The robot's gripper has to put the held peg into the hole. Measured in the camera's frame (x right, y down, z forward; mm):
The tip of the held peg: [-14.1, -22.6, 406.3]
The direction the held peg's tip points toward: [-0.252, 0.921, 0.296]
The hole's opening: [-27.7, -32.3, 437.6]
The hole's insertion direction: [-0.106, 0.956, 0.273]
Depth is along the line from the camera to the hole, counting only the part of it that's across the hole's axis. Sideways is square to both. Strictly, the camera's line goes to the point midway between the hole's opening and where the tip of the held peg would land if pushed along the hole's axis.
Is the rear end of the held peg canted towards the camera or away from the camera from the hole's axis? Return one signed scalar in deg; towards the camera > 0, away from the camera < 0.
2.1
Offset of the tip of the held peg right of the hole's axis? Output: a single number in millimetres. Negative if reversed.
13
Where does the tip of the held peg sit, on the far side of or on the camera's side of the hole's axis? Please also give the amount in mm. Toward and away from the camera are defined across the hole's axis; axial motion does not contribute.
Camera's side, 33 mm
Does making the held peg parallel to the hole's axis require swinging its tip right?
Yes
